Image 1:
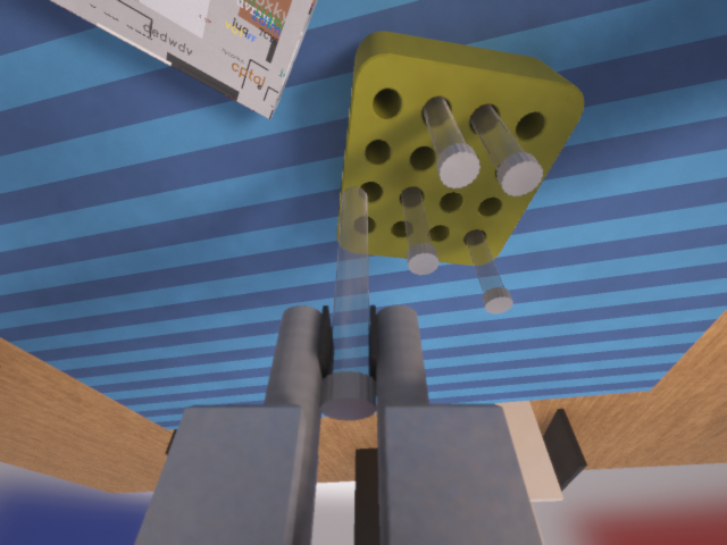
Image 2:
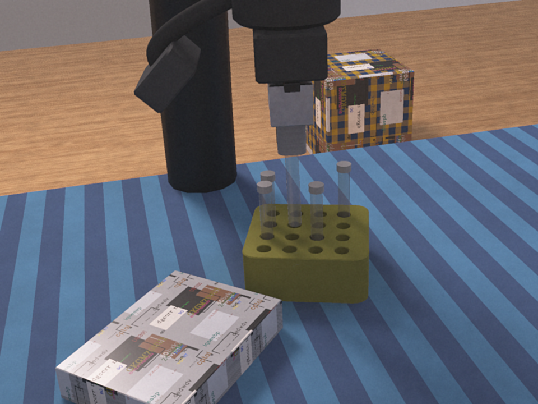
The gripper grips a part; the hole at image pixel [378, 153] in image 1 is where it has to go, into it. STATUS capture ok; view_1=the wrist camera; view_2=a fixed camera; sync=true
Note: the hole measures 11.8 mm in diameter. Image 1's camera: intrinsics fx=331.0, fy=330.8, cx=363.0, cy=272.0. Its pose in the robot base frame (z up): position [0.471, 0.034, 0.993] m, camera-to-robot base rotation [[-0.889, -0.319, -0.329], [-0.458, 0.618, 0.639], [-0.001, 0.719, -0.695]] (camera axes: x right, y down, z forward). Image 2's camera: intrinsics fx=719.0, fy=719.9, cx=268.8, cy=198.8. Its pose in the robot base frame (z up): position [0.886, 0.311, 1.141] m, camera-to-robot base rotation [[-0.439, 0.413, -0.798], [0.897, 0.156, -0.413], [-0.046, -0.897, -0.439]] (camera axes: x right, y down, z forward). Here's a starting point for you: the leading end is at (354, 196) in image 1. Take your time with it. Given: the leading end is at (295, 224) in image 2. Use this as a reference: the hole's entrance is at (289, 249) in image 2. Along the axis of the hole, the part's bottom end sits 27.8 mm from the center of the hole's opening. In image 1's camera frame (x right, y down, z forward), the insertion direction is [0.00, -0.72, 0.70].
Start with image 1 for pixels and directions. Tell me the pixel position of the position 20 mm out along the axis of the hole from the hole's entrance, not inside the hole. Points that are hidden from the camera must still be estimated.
(379, 175)
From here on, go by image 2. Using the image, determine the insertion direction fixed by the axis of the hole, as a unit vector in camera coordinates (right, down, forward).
[0.05, 0.90, 0.44]
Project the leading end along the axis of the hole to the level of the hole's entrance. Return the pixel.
(296, 255)
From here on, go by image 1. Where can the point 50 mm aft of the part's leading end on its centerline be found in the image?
(352, 288)
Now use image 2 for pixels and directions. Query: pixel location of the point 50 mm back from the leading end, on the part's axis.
(292, 164)
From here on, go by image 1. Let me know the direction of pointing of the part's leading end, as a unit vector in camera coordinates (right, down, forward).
[0.00, -0.71, 0.70]
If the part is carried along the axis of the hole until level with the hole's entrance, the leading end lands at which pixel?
(356, 162)
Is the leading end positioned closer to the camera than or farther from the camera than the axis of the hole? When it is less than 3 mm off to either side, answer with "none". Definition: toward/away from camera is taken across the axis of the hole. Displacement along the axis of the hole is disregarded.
Farther
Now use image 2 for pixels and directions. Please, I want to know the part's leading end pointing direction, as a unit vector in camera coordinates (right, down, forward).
[0.06, 0.90, 0.44]
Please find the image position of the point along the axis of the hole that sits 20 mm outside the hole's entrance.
(288, 227)
